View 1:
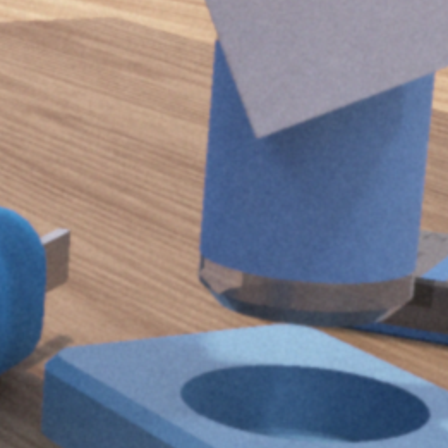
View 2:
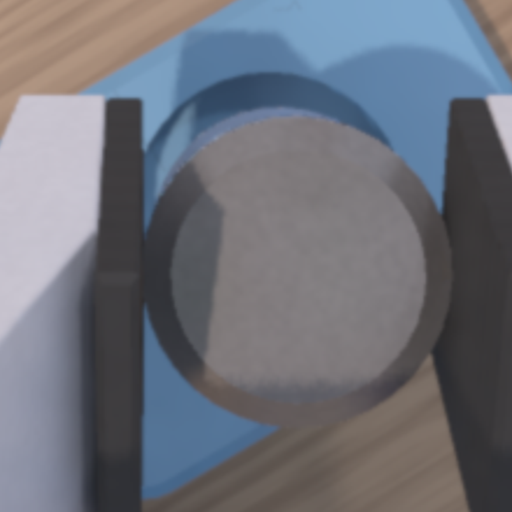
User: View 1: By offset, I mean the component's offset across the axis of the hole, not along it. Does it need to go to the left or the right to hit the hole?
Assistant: right
